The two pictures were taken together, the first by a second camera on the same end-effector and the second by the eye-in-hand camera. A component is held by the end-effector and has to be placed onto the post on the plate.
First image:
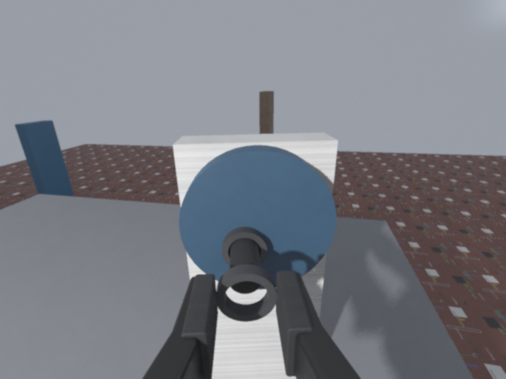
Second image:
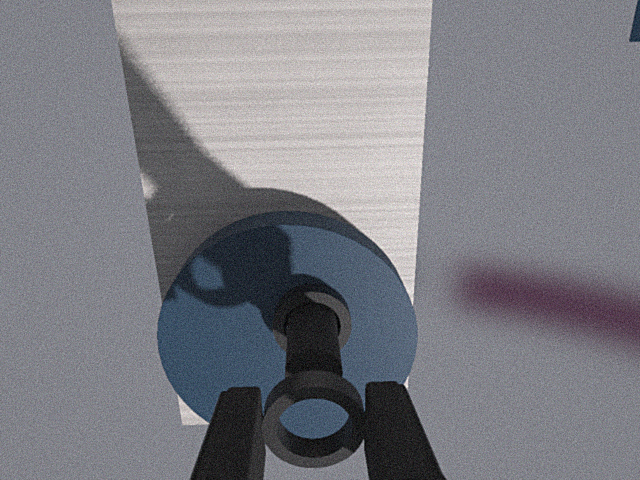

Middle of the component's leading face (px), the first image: (246, 287)
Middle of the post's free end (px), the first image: (245, 281)
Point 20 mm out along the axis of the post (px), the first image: (246, 311)
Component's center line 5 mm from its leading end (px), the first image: (246, 295)
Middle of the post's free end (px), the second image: (313, 373)
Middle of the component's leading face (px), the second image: (313, 410)
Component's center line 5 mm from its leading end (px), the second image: (314, 423)
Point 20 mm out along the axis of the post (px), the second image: (315, 423)
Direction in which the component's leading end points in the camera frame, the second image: [-0.03, -0.36, 0.93]
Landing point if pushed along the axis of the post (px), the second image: (313, 386)
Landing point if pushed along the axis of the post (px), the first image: (245, 273)
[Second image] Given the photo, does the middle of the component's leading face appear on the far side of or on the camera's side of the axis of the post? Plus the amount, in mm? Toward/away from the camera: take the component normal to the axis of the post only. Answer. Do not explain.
4.6 mm to the far side
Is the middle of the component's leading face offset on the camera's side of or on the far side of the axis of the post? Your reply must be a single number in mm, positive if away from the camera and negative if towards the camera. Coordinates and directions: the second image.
4.6
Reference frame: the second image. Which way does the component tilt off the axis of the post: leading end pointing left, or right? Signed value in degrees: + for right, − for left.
0
